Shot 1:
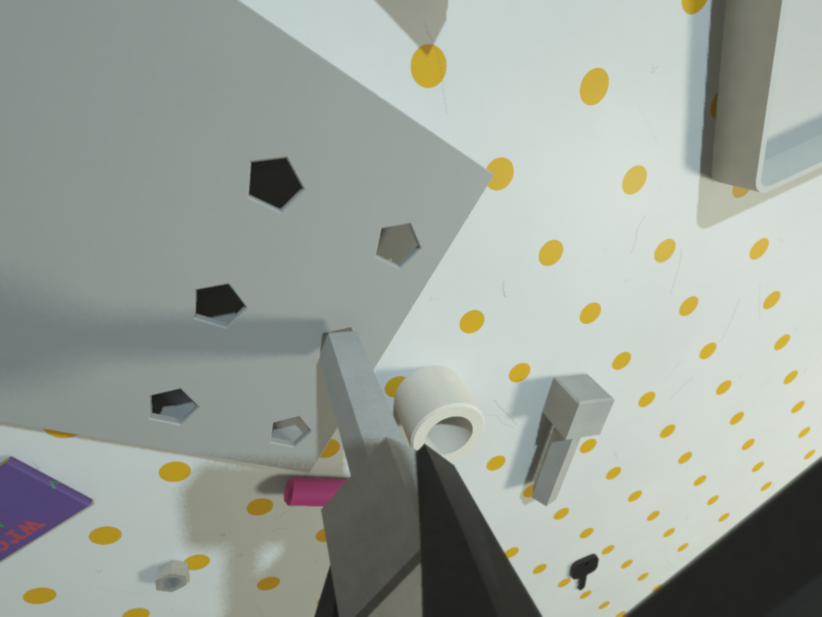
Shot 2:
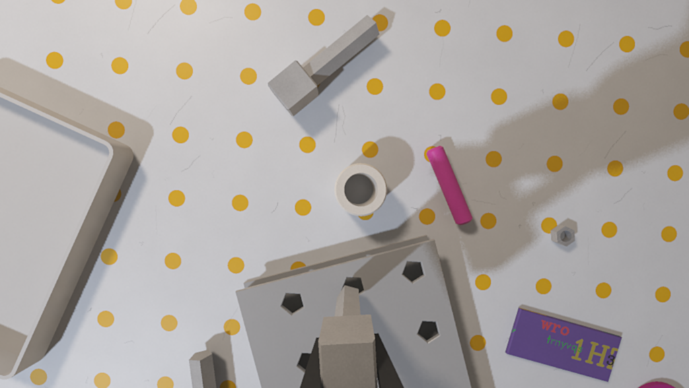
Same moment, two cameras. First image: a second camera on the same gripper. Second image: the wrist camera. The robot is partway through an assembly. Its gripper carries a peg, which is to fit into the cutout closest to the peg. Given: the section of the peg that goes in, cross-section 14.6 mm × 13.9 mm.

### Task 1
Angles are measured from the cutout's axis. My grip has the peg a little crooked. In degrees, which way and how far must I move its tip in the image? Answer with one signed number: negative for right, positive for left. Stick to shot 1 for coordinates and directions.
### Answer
-2°
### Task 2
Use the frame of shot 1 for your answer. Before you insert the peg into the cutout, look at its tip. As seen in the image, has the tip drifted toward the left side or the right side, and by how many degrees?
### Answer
The left side, 2 degrees
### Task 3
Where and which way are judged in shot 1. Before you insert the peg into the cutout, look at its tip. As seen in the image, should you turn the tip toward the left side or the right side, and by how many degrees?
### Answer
The right side, 2 degrees
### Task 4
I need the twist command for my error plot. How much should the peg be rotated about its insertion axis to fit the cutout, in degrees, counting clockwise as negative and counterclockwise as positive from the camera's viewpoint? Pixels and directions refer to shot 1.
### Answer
11°
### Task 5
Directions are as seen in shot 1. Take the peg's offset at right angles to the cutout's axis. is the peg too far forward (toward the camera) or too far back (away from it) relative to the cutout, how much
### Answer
too far forward, 5 mm
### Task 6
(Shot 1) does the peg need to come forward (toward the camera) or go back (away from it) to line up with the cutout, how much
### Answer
back, 5 mm
